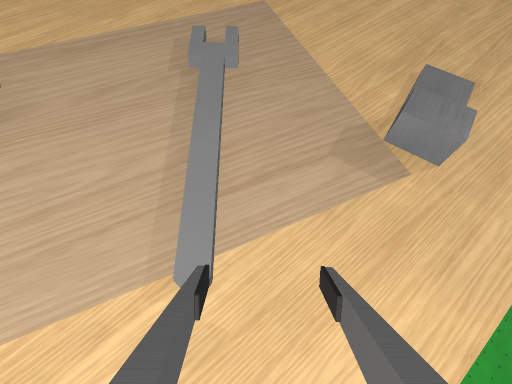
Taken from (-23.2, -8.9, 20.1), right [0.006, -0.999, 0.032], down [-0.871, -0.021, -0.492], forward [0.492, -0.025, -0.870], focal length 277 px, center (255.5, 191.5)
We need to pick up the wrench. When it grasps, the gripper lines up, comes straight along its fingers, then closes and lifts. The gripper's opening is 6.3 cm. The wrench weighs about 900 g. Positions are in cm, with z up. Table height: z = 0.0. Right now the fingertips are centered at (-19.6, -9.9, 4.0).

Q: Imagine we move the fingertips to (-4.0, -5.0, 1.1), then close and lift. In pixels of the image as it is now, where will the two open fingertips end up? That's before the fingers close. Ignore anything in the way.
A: (174, 111) and (242, 113)

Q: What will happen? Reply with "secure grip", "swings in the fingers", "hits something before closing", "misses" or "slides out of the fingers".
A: secure grip

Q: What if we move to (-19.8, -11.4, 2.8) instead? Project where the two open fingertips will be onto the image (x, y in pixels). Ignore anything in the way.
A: (236, 282) and (339, 284)

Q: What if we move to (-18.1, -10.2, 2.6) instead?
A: (218, 255) and (315, 256)

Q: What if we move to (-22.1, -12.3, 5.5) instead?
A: (250, 319) and (380, 321)
